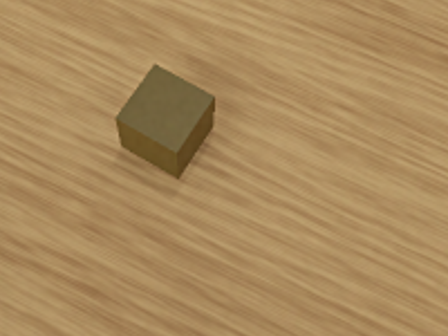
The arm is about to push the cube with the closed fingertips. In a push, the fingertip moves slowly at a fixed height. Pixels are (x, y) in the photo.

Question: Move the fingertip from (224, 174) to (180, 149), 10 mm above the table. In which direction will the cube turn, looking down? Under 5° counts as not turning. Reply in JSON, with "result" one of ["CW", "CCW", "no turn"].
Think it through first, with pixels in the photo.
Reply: In the photo, it goes mostly left.
The center of mass is at (166, 122). Projected to the push's height, it's at (167, 126).
The push's line passes below the center of mass.
Pushing left, below the center of mass, turns it clockwise.
Answer: {"result": "CW"}
